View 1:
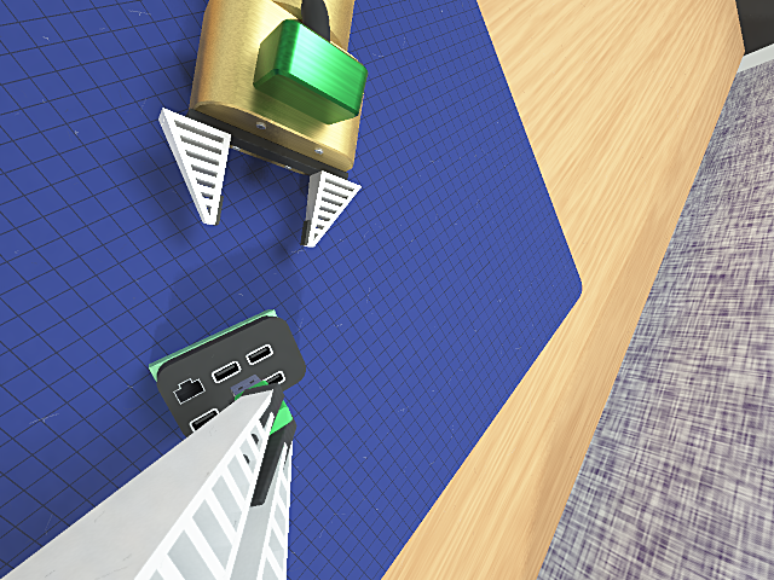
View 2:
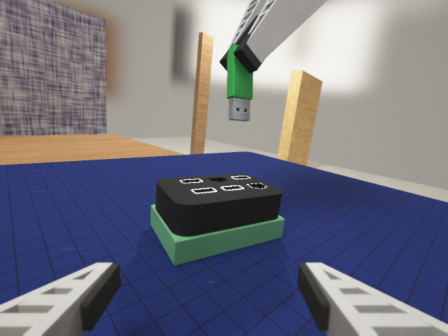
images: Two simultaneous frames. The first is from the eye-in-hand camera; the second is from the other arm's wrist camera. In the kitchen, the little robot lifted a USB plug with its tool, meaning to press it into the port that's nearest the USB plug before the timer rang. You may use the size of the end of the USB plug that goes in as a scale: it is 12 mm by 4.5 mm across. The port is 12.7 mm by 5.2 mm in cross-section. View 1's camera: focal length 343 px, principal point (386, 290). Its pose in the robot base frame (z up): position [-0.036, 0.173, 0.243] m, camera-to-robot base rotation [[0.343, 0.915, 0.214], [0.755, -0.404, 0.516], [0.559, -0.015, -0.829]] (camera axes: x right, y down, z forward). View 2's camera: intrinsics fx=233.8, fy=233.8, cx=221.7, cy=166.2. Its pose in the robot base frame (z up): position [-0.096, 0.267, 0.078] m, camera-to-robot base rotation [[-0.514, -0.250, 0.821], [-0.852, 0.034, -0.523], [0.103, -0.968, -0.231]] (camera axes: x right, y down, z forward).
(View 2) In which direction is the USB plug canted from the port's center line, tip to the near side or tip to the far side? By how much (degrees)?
Near side, 8°
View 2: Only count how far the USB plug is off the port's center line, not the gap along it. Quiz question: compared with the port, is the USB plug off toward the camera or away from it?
Toward it
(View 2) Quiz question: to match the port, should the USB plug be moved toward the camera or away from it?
Away from it
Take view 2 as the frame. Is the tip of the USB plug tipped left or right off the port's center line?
Right
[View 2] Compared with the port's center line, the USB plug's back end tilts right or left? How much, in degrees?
Left, 6°
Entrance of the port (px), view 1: (226, 371)
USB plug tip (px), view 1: (244, 384)
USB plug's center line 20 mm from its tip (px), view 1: (258, 401)
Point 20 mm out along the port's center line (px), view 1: (233, 379)
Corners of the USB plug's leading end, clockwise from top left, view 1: (229, 387), (255, 373), (258, 381), (233, 395)
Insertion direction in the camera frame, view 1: [-0.56, 0.02, 0.83]
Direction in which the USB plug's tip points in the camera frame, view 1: [-0.61, -0.14, 0.78]
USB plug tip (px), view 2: (239, 120)
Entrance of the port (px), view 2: (232, 187)
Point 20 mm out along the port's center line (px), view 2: (236, 156)
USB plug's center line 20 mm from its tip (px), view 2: (239, 84)
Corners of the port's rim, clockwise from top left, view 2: (221, 187), (238, 185), (243, 188), (226, 190)
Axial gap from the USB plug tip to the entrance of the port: 41 mm
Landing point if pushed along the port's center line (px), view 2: (231, 188)
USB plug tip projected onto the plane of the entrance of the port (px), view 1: (228, 368)
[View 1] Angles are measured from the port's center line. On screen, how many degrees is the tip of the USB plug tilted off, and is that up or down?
9°, up
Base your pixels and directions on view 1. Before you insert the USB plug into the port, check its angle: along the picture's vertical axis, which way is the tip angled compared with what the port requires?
Up
